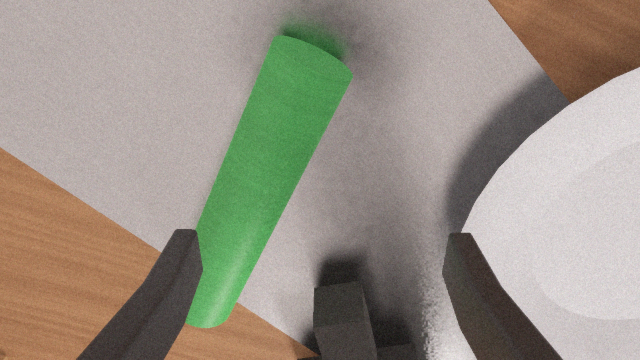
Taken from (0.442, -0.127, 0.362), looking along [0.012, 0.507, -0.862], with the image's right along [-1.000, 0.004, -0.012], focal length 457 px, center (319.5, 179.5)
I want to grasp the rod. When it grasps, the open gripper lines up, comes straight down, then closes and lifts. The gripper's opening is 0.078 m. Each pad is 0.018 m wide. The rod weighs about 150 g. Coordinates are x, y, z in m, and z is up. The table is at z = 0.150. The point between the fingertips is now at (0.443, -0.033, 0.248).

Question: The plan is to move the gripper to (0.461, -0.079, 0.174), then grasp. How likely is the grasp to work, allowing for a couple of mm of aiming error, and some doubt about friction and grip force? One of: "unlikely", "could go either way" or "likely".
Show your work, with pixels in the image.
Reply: Open fingertips: (183, 46) and (375, 48)
Their height above the table: 0.024 m
Way in: clear.
The fingers overlap it by 0.013 m from their tips.
They meet a corner or a slope.
That's too steep for friction to hold.
Answer: unlikely

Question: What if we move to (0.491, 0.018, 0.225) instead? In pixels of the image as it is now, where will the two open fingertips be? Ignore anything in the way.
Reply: (115, 310) and (300, 313)

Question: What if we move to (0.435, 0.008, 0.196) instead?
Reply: (256, 249) and (425, 251)

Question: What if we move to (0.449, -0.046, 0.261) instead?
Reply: (159, 244) and (438, 247)

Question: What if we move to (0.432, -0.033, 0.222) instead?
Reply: (247, 206) and (459, 208)

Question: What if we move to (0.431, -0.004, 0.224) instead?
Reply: (253, 269) and (449, 271)

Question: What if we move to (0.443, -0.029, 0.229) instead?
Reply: (214, 225) and (431, 227)

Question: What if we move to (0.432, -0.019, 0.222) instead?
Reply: (249, 237) and (453, 239)

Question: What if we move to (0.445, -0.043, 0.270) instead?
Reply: (166, 276) and (459, 279)
